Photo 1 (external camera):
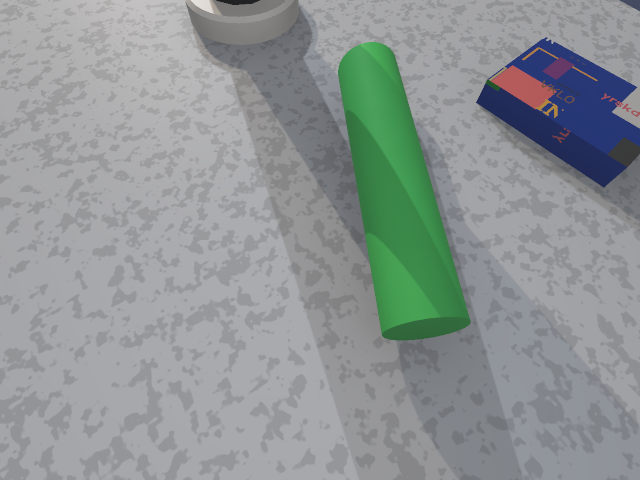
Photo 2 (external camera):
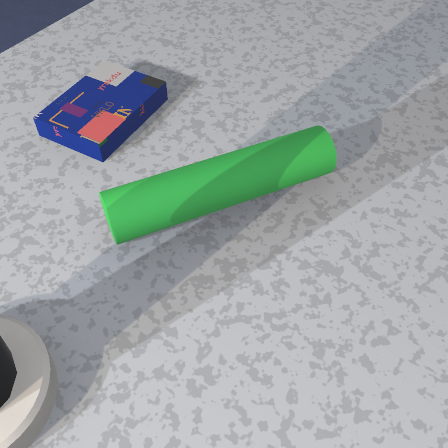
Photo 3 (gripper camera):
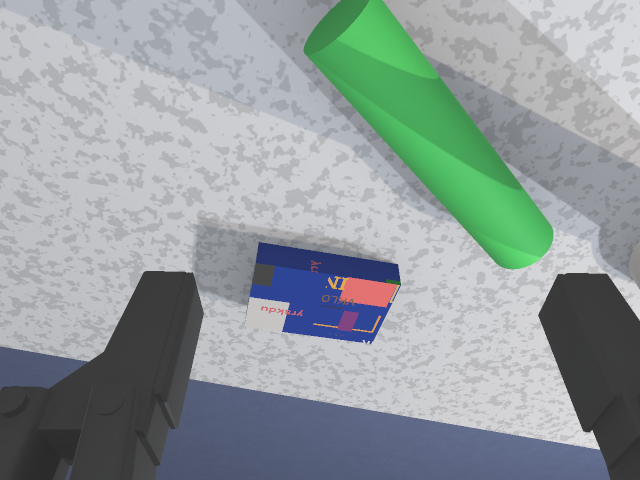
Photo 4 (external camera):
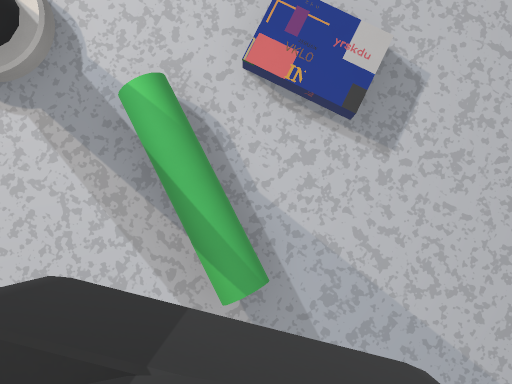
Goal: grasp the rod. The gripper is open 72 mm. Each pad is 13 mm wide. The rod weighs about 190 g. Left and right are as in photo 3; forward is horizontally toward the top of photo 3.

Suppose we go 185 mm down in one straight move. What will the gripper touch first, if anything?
The table
